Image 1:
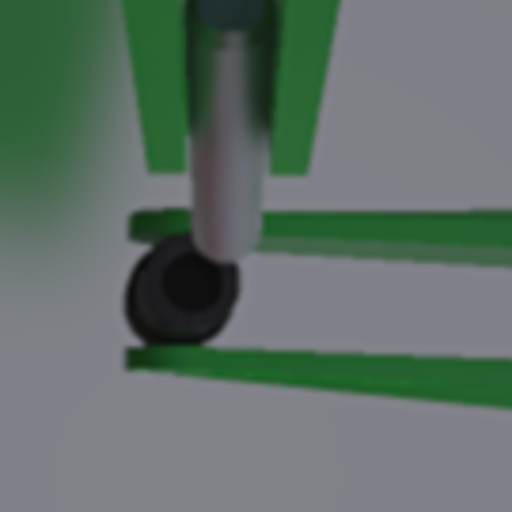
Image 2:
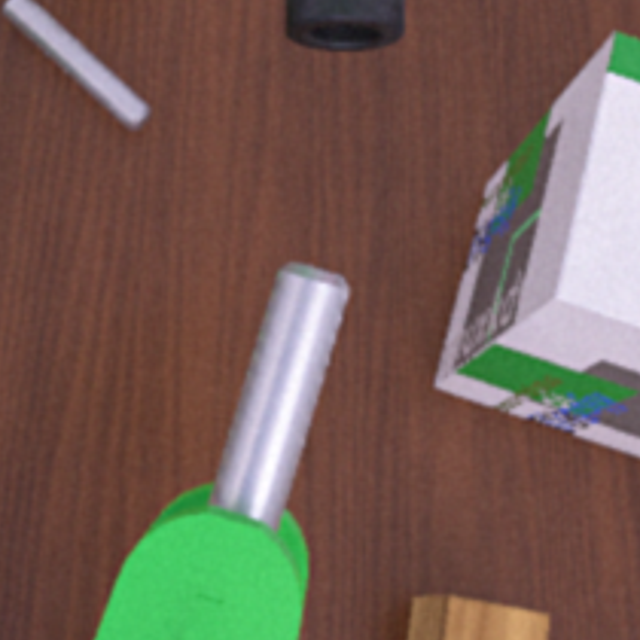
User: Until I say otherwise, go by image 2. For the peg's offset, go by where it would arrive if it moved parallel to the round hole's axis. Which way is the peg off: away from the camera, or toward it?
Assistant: toward

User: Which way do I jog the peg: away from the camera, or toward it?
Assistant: away

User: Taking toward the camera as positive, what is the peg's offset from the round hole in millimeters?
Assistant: 1.9 mm

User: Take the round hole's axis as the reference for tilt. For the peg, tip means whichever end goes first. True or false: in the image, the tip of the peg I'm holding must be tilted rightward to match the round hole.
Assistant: False

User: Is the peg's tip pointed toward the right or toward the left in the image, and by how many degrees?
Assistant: Toward the right, 17°

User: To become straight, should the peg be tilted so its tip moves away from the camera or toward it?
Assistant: It should be tilted so its tip moves away from the camera.

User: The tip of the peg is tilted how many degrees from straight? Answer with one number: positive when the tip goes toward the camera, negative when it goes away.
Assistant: +6°

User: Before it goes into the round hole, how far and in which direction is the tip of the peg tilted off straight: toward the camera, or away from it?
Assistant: 6° toward the camera

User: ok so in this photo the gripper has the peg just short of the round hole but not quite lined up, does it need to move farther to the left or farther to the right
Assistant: farther to the right

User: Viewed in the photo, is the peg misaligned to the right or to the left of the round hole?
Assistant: Left
